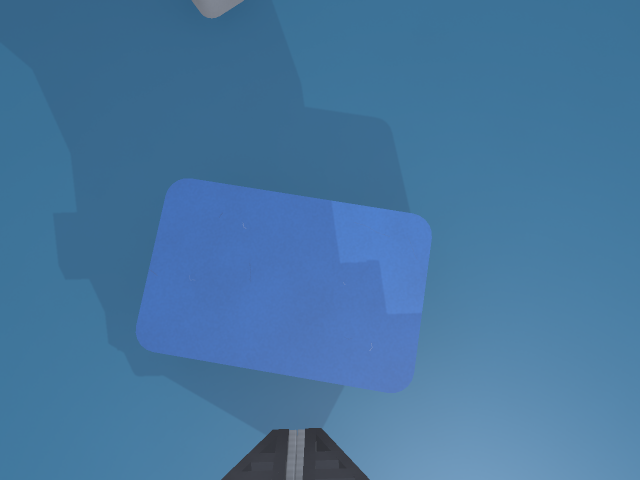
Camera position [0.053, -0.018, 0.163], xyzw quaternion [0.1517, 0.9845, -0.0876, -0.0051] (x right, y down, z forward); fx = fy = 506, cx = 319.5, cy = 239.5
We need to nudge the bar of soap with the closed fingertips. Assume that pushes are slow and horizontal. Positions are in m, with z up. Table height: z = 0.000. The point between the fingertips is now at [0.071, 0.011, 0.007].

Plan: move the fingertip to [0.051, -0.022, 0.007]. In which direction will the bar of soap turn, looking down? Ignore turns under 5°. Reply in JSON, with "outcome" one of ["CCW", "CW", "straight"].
{"outcome": "CCW"}

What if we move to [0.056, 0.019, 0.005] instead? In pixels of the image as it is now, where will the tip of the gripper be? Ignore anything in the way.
[355, 453]
